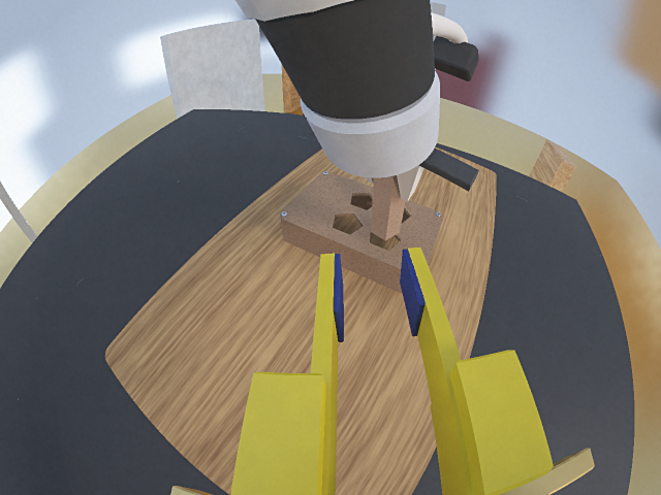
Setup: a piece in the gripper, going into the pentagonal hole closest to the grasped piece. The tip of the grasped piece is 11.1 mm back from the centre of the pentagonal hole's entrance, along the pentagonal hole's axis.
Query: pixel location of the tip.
(384, 228)

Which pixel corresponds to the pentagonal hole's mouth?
(383, 237)

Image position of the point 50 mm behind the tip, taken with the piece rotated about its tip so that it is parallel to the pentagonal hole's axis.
(397, 179)

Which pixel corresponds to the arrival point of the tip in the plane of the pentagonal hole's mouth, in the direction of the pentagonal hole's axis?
(382, 237)

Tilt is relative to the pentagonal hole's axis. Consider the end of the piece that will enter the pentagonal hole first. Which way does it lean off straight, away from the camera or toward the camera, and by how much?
Away from the camera, 8.1°

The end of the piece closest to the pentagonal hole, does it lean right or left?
It leans right.

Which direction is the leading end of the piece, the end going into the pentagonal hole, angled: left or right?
right

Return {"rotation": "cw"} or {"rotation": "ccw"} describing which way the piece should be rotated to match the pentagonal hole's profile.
{"rotation": "ccw"}

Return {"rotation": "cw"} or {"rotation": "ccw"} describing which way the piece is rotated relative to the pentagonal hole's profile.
{"rotation": "cw"}

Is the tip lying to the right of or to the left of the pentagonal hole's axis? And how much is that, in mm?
Left, 1.0 mm
